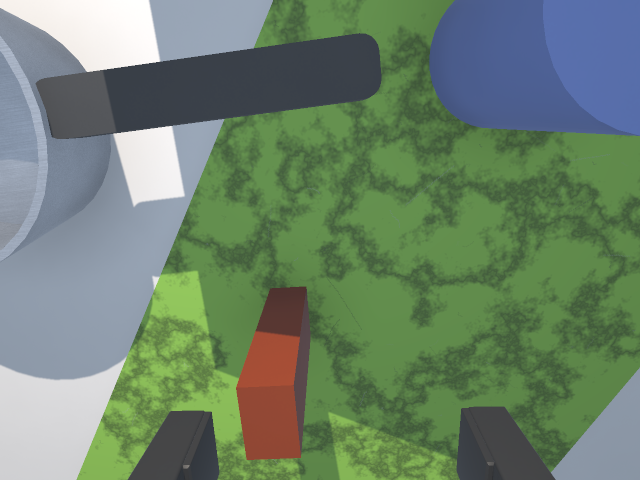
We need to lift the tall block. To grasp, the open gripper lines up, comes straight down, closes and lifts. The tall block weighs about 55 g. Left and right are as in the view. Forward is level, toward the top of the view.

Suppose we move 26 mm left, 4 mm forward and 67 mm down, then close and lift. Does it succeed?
No.

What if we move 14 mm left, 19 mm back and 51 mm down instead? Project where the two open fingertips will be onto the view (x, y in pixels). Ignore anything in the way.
[219, 383] and [380, 380]

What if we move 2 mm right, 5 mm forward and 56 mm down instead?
[258, 326] and [421, 323]

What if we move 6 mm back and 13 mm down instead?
[229, 425] and [442, 422]

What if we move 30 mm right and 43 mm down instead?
[325, 355] and [503, 352]

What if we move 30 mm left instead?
[106, 440] and [345, 437]

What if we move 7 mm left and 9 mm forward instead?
[187, 415] and [433, 412]
